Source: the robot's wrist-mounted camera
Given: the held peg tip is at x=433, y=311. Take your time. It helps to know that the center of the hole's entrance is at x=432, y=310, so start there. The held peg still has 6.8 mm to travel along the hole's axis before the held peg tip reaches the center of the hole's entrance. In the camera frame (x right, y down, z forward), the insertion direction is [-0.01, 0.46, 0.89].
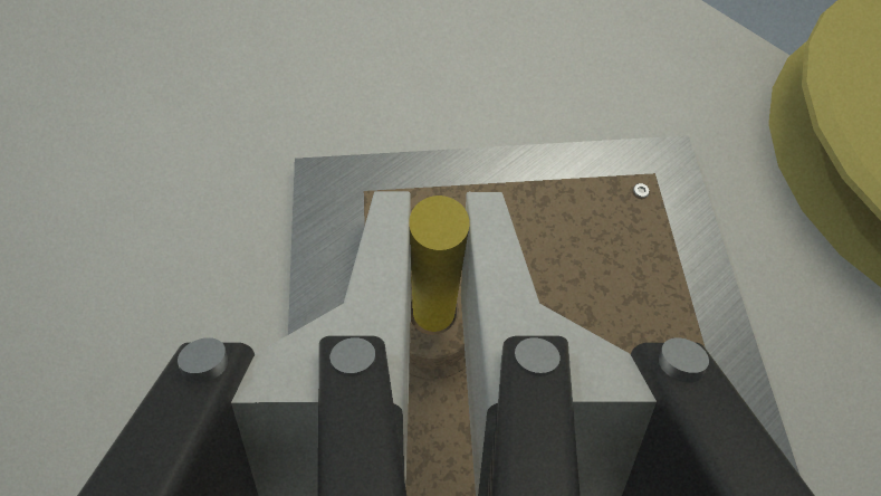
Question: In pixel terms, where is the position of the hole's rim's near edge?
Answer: x=432, y=334
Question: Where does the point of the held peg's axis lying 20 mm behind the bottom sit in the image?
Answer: x=436, y=276
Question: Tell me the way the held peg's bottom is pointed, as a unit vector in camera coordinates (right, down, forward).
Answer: [-0.02, 0.46, 0.89]
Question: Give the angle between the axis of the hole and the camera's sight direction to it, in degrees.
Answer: 17
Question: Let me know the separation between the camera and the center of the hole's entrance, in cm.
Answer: 13.0 cm
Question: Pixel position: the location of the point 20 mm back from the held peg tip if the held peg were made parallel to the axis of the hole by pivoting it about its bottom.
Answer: x=435, y=276
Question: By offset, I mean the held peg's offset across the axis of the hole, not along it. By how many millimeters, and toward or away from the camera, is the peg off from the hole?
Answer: 2.2 mm toward the camera.
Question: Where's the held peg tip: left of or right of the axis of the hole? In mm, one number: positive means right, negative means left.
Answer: 0.2
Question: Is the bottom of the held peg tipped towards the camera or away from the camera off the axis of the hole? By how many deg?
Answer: 0°
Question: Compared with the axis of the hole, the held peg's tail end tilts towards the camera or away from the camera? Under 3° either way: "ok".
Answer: ok
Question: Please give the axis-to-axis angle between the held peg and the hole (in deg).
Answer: 0
